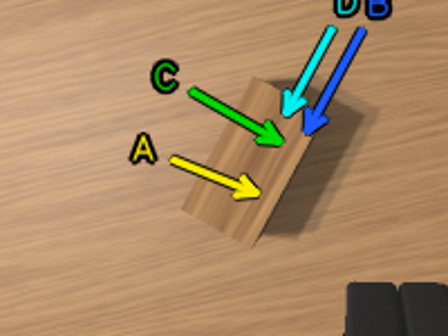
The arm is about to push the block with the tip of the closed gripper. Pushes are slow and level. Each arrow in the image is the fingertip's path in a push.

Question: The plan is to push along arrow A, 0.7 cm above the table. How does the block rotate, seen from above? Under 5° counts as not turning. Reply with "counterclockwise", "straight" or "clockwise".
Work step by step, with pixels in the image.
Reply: The push goes from (173, 159) to (256, 193).
In the image, it goes mostly right.
The center of mass is at (257, 159).
The push's line passes below the center of mass.
Pushing right, below the center of mass, turns it counterclockwise.
Answer: counterclockwise
